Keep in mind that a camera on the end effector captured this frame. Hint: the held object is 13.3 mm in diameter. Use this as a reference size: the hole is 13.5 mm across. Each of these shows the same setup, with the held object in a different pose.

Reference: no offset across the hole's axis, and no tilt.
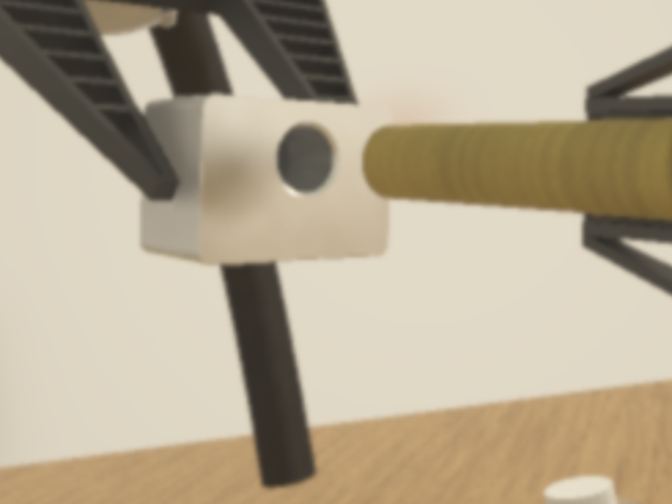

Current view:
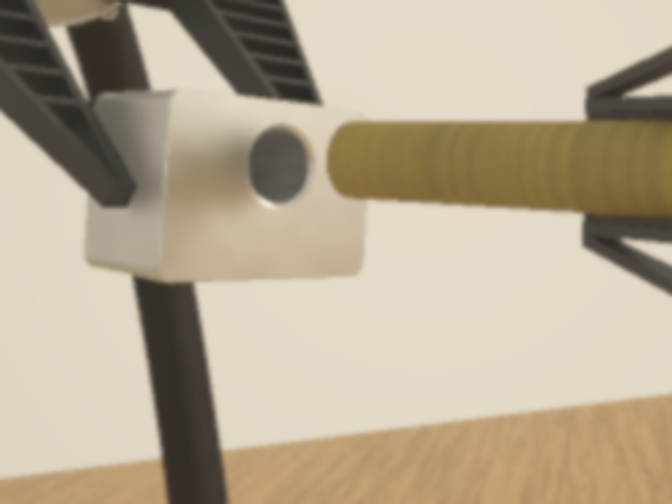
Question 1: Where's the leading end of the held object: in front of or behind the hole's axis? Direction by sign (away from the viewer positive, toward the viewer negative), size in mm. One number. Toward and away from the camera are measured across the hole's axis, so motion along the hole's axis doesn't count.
4
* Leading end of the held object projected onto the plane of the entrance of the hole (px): [299, 158]
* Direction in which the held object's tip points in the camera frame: [-0.79, -0.01, 0.61]

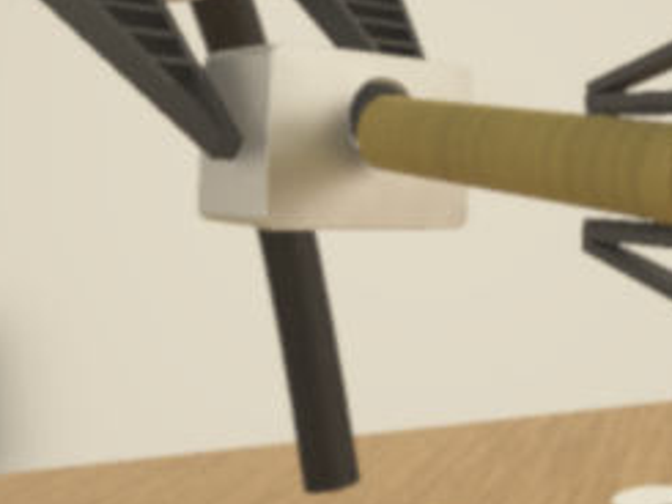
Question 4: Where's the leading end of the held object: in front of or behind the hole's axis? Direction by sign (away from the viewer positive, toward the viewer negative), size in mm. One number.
-2
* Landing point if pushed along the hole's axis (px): [374, 133]
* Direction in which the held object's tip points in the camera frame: [-0.67, -0.10, 0.74]

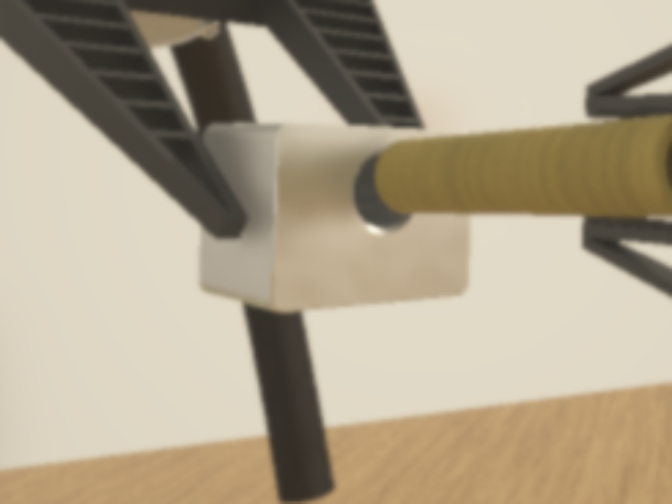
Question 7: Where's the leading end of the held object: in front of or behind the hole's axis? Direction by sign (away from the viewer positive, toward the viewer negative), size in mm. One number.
2
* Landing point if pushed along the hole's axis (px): [397, 175]
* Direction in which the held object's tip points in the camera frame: [-0.59, 0.05, 0.81]

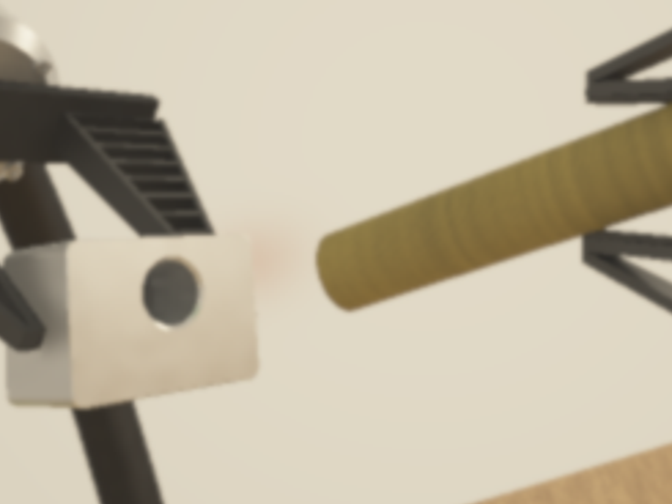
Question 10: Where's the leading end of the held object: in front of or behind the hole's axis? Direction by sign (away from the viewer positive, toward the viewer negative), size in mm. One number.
-6
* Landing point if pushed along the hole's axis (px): [146, 292]
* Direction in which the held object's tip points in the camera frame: [-0.82, 0.34, 0.46]

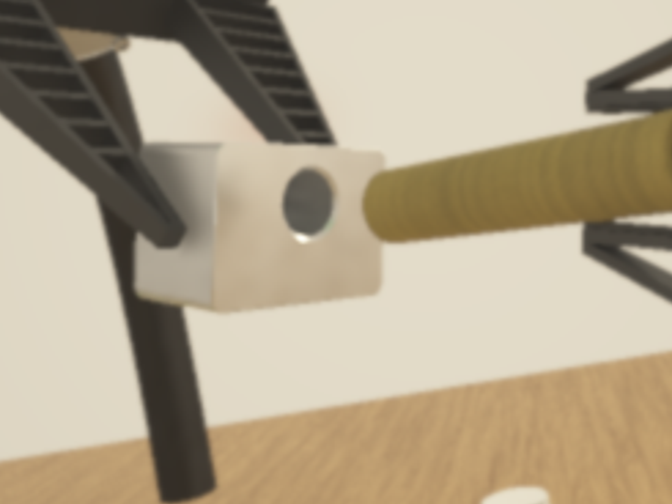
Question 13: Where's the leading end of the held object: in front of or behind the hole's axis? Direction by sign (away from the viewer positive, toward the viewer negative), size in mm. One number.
-5
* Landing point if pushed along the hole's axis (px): [291, 199]
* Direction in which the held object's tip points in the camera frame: [-0.64, 0.15, 0.75]

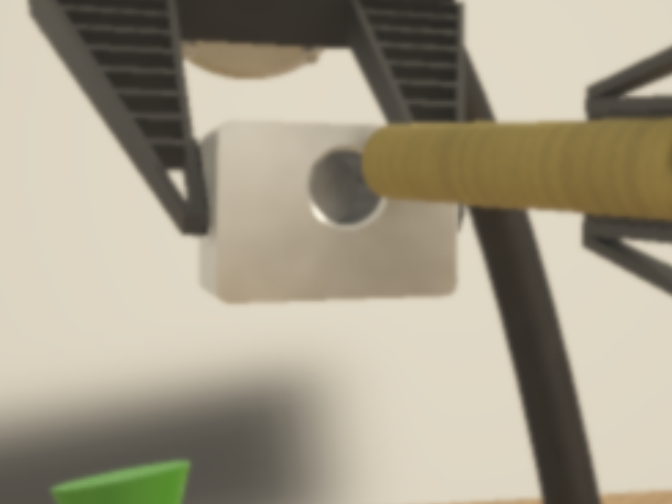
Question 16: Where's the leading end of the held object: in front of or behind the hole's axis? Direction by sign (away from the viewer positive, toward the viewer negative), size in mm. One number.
7
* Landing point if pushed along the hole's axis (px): [384, 163]
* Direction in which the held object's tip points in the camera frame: [-0.65, 0.00, 0.76]

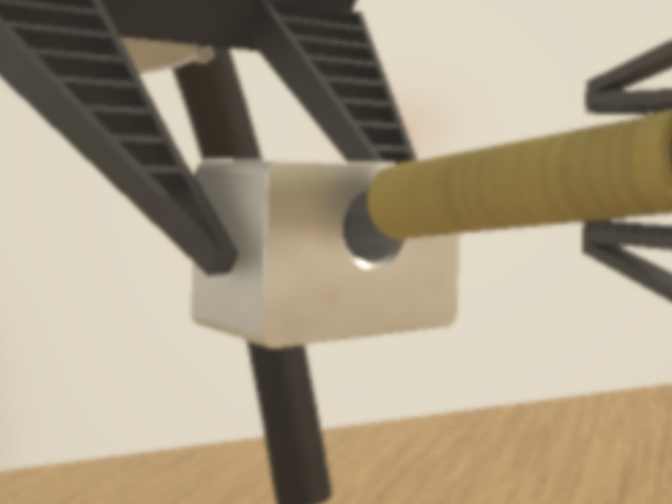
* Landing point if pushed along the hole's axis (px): [376, 200]
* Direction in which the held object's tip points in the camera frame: [-0.62, 0.13, 0.77]
